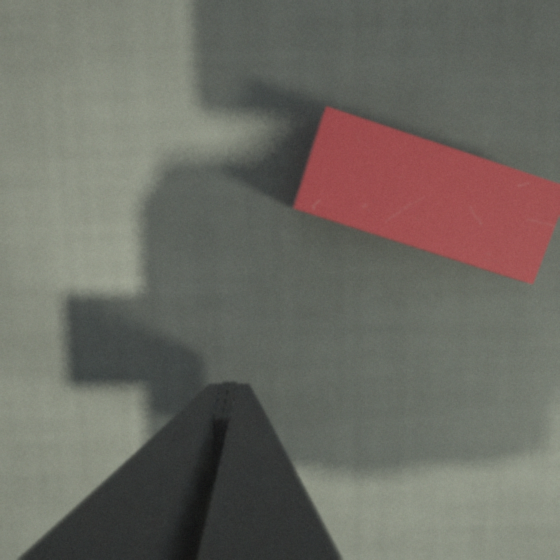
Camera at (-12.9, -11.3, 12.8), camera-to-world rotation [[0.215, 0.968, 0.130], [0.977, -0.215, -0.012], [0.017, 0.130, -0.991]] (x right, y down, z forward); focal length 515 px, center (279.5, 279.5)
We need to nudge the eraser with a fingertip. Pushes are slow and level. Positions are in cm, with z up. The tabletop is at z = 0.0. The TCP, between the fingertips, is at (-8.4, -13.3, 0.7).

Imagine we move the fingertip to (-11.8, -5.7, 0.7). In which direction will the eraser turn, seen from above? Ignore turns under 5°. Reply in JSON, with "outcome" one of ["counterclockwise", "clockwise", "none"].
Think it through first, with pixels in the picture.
The push goes from (230, 413) to (516, 210).
In the picture, it goes mostly right.
The center of mass is at (424, 198).
The push's line passes below the center of mass.
Pushing right, below the center of mass, turns it counterclockwise.
Answer: {"outcome": "counterclockwise"}
